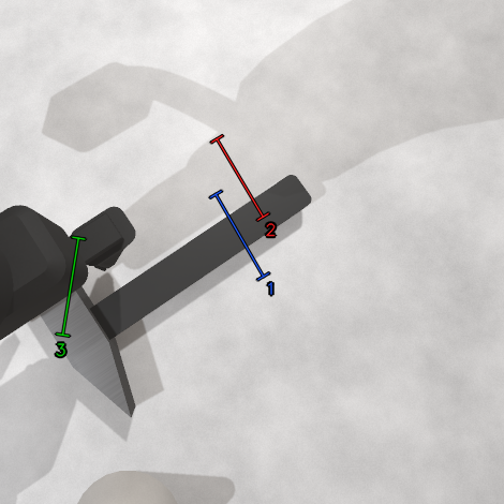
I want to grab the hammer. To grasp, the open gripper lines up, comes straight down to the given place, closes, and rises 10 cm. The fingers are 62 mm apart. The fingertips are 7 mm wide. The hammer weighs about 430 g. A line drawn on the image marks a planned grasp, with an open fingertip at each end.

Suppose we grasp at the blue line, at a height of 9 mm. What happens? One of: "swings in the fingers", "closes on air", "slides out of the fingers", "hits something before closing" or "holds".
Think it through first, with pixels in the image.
Open fingertips: (215, 194) and (263, 276)
Way in: clear.
The fingers overlap it by 10 mm from their tips.
Width at the pads: 22 mm
Once gripped, the pads press on it head-on.
Weight: about 430 g
Center of mass: (93, 323), 109 mm horizontally from the middle of where it's gripped
That's more twist than the pads can resist.
Answer: swings in the fingers
